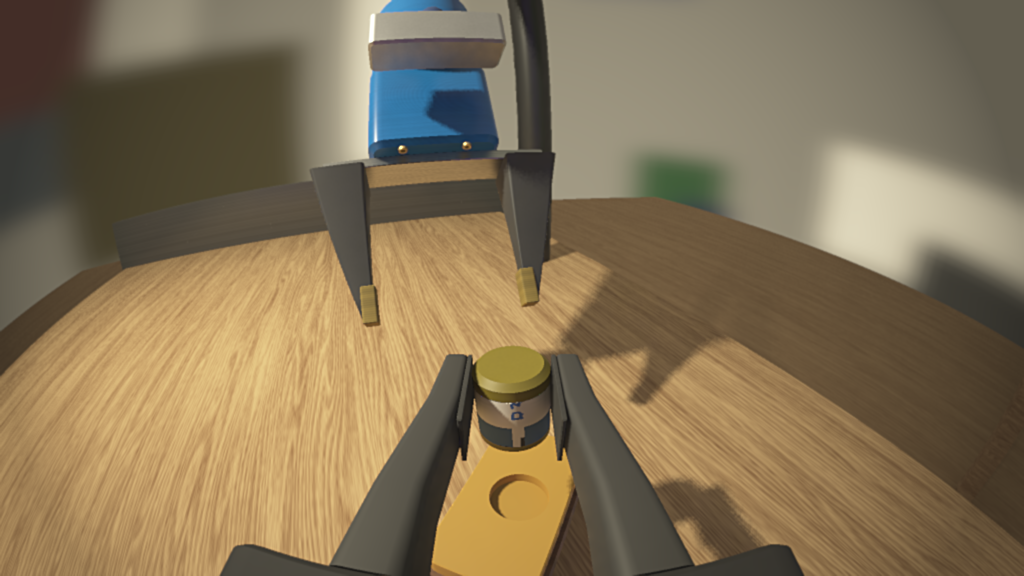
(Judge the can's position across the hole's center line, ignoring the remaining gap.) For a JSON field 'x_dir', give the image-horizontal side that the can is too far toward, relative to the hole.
left

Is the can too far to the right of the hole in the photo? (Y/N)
N

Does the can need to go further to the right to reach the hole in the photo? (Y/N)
Y

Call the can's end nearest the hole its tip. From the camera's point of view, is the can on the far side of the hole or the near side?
The near side

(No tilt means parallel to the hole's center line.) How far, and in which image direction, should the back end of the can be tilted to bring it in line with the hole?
3.4° to the right
